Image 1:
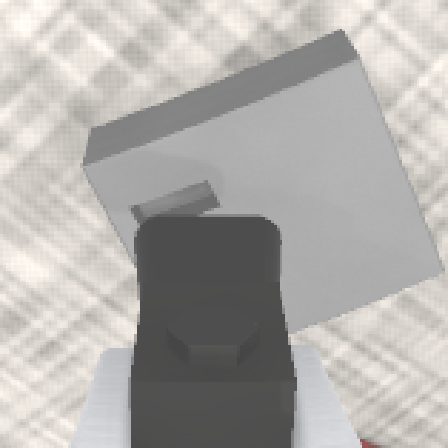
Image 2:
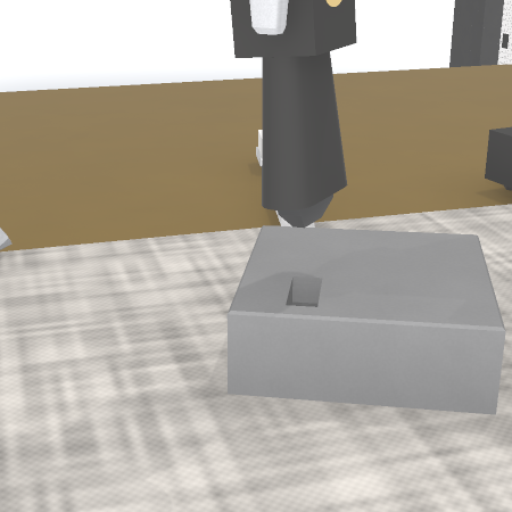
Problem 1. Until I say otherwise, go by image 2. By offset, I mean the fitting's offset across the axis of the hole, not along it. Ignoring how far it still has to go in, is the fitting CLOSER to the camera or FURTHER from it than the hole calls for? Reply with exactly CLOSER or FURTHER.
FURTHER

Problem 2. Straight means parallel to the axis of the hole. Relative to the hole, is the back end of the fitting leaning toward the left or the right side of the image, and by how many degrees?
Toward the left side, 5 degrees

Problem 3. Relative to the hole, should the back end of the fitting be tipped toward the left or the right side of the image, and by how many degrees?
Toward the right side, 5 degrees

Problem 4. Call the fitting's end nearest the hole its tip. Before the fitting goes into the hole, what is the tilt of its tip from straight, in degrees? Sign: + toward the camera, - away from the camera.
+2°

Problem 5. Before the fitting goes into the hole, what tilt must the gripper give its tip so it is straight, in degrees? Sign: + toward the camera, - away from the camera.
-2°
